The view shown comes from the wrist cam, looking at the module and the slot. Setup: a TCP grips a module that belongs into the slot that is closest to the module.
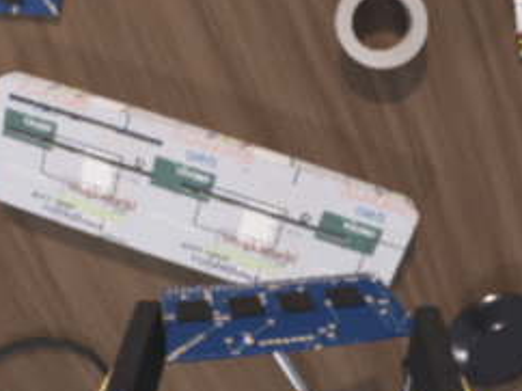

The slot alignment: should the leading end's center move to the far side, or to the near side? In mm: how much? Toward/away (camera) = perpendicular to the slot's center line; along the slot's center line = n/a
Near side, 3 mm
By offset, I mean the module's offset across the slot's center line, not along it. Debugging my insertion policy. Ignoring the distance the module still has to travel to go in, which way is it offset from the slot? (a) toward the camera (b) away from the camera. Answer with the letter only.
b
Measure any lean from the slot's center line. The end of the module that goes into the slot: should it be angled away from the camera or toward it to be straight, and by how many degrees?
Toward the camera, 4°
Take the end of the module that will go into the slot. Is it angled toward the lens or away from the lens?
Away from the lens
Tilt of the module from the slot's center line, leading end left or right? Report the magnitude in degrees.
Left, 16 degrees
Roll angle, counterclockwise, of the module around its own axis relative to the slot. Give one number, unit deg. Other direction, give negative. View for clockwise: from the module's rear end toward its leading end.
17
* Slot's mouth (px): (264, 213)
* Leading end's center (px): (271, 282)
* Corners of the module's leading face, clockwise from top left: (166, 288), (369, 271), (369, 275), (166, 293)
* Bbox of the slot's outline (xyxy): [180, 182, 348, 243]
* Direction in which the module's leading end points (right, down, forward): [-0.23, -0.35, 0.91]
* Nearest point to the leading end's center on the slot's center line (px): (249, 267)
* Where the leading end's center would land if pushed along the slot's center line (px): (282, 225)
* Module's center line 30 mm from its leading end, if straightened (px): (261, 339)
